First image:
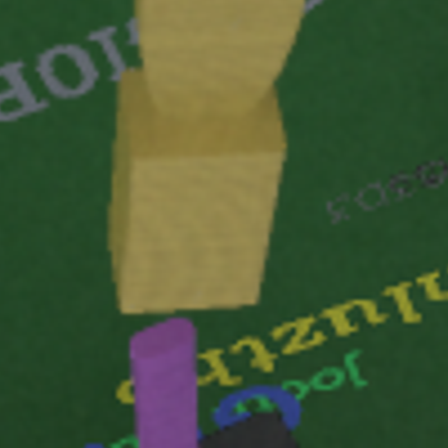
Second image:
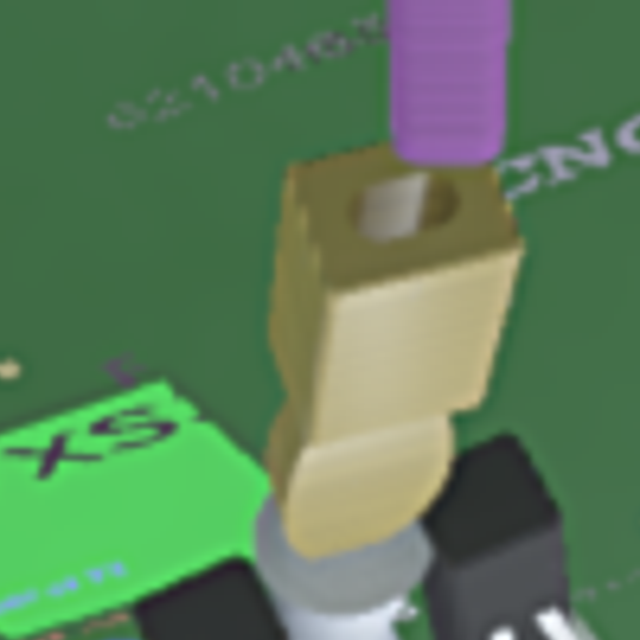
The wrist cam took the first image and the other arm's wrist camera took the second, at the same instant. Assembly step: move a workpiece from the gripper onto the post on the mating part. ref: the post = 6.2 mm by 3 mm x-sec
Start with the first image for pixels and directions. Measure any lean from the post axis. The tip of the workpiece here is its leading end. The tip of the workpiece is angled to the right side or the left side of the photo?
It is angled to the left side.
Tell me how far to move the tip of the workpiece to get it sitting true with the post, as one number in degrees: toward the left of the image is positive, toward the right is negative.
-5°
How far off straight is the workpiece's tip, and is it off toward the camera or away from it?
2°, toward the camera
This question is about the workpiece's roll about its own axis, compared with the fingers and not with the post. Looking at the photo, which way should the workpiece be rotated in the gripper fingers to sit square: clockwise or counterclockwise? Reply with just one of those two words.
clockwise
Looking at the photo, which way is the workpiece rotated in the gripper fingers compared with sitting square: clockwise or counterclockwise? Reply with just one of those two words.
counterclockwise
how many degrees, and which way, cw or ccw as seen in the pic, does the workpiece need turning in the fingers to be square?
8° cw
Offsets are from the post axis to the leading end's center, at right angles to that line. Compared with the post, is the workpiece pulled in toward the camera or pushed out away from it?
Pushed out
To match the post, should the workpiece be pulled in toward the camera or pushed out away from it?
Pulled in
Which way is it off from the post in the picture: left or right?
Right
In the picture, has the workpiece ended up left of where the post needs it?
No
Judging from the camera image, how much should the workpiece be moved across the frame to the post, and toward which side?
2 mm toward the left
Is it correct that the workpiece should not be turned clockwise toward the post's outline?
Yes
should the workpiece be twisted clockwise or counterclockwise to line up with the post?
counterclockwise
